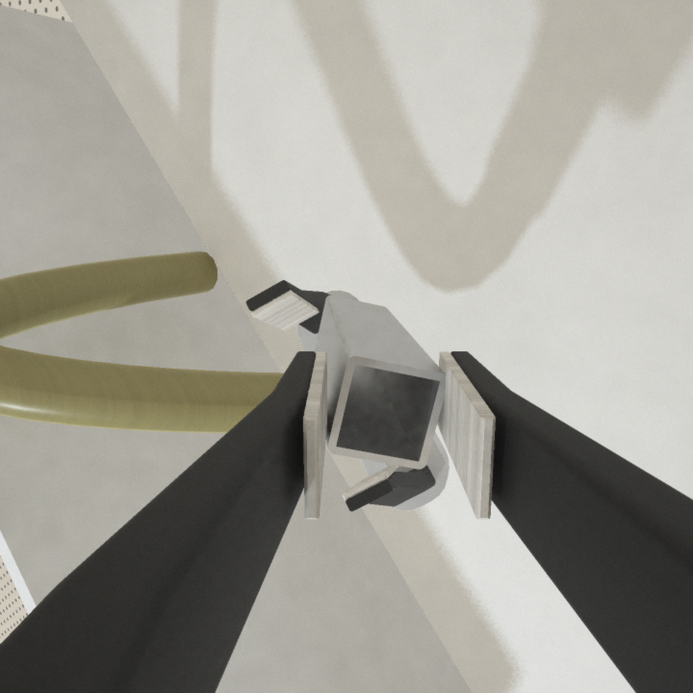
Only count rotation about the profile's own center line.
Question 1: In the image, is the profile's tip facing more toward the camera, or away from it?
away

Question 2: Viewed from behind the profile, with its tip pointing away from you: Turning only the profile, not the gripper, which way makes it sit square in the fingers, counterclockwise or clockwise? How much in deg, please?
counterclockwise, 13 deg
